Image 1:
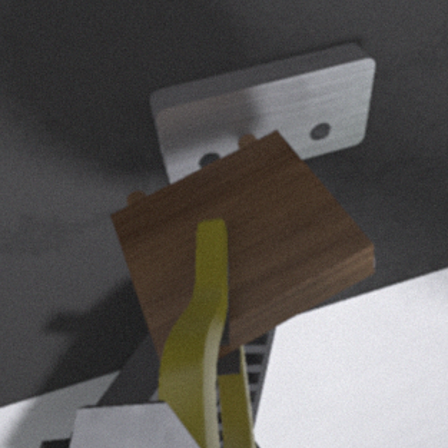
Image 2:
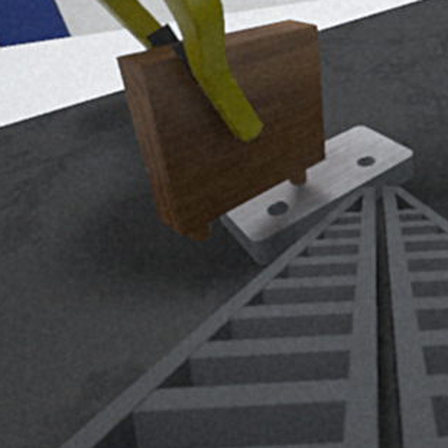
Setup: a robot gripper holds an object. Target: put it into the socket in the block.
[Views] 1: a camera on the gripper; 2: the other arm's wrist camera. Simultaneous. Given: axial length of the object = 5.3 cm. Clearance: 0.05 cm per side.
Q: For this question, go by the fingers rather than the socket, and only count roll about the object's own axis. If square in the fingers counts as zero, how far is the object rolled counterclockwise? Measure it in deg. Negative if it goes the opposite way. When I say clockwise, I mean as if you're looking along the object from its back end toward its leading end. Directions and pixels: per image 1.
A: 5.2

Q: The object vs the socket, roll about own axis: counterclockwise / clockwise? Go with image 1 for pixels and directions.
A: Counterclockwise

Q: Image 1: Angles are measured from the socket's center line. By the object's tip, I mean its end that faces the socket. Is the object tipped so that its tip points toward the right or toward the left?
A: Its tip points toward the left.

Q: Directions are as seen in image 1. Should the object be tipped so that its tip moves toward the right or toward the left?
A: Its tip should move toward the right.

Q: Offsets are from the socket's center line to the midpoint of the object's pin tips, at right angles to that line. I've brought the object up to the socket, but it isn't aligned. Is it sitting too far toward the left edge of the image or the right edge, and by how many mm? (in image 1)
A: The left edge, 23 mm

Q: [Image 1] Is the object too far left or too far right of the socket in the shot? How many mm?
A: Left, 23 mm
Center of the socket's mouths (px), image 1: (266,146)
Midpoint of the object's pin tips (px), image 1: (191,168)
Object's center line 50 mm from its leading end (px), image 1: (268,303)
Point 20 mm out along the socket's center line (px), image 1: (291,189)
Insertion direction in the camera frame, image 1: [-0.29, -0.66, 0.70]
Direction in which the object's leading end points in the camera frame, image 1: [-0.39, -0.63, 0.68]
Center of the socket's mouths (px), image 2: (324,183)
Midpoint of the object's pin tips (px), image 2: (254,206)
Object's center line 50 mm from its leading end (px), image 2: (230,49)
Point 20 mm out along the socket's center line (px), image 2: (315,132)
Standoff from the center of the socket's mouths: 3 mm
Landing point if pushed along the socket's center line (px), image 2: (256,214)
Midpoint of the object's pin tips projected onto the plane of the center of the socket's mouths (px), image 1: (188,161)

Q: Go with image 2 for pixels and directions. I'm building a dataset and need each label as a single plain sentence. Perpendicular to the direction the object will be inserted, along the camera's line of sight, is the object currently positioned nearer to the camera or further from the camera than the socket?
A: It is positioned nearer to the camera.

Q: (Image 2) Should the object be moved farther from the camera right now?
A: Yes

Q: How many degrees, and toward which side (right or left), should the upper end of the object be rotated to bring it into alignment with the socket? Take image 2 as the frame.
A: 5.6° to the left

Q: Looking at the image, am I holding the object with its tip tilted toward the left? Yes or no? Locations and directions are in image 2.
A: Yes
